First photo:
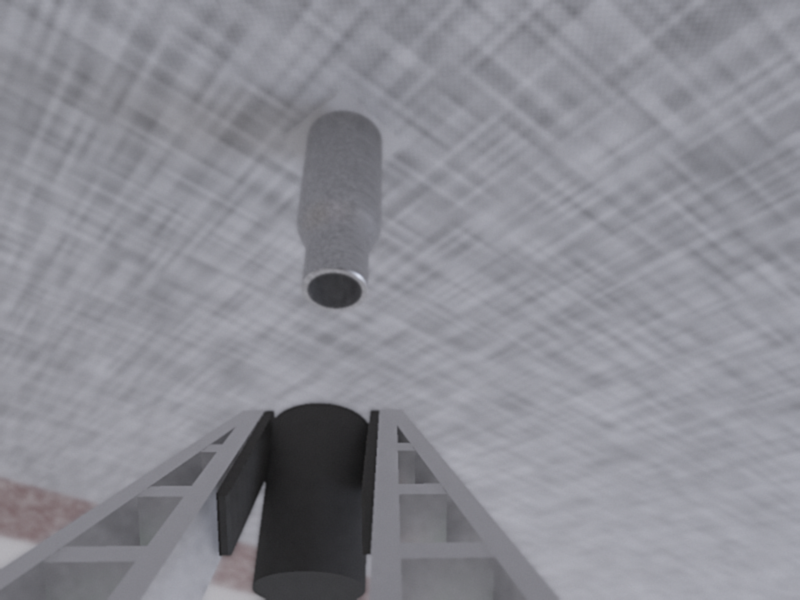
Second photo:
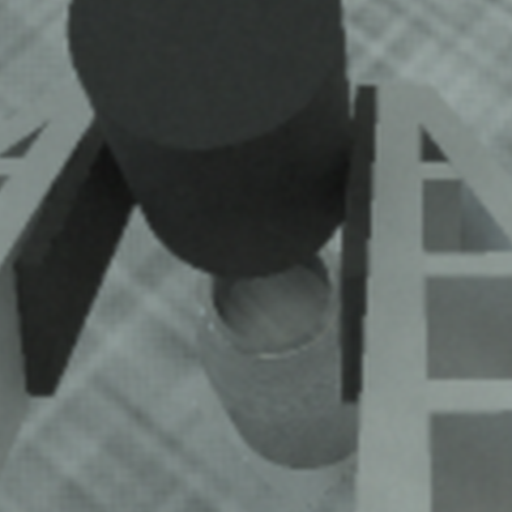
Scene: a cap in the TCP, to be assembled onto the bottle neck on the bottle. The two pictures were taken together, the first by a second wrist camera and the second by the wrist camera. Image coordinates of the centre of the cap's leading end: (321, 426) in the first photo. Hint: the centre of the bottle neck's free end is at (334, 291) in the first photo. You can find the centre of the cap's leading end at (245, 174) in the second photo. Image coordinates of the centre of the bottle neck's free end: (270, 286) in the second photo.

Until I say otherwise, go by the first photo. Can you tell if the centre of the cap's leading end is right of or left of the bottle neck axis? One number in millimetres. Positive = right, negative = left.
-0.7

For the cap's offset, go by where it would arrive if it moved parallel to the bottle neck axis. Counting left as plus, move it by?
-0.7 mm

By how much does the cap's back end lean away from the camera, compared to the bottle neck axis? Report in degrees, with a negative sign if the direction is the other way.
0
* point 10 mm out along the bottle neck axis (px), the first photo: (332, 329)
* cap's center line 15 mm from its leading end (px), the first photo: (315, 510)
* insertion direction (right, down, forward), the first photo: [-0.01, -0.76, 0.65]
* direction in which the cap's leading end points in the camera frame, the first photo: [-0.01, -0.76, 0.64]
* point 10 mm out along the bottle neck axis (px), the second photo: (260, 256)
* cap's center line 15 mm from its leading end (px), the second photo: (224, 97)
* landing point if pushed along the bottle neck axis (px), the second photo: (278, 286)
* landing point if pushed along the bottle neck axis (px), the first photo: (331, 291)

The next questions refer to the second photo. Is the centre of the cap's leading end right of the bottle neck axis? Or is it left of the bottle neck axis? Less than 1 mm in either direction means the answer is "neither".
neither
